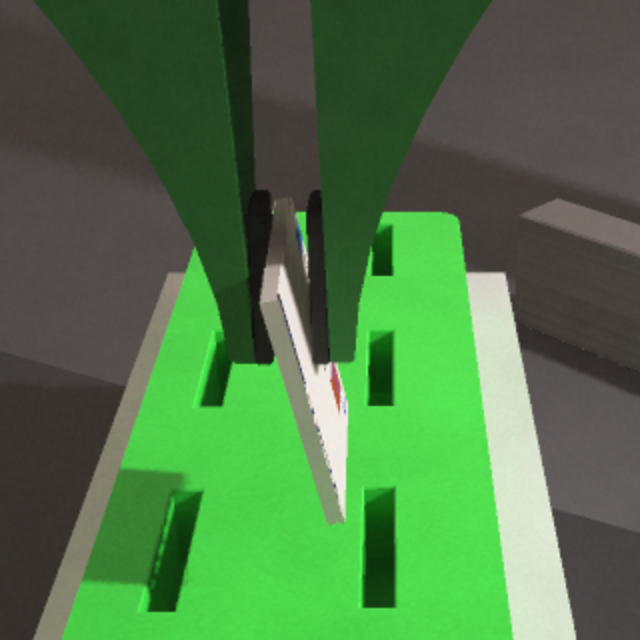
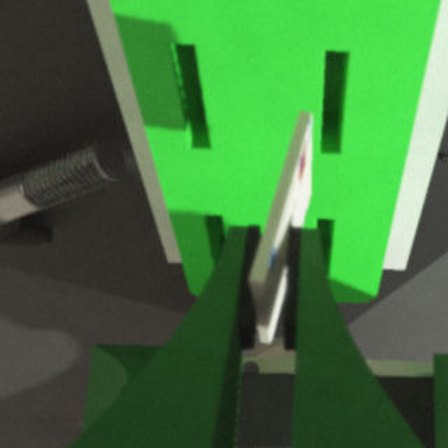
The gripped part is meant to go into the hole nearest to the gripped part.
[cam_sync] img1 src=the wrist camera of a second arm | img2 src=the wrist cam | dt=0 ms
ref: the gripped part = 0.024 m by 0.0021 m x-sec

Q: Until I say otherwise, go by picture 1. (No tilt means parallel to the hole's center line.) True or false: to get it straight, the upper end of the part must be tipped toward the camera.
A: False
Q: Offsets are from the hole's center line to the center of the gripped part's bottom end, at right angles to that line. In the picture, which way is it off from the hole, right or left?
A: left
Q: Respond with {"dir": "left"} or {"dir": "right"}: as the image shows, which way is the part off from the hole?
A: {"dir": "left"}
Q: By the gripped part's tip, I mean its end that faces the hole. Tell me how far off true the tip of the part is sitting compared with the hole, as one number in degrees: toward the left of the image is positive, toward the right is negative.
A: -11°
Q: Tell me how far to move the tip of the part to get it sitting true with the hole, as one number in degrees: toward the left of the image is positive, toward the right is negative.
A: 11°
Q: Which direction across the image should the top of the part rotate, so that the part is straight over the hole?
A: Right
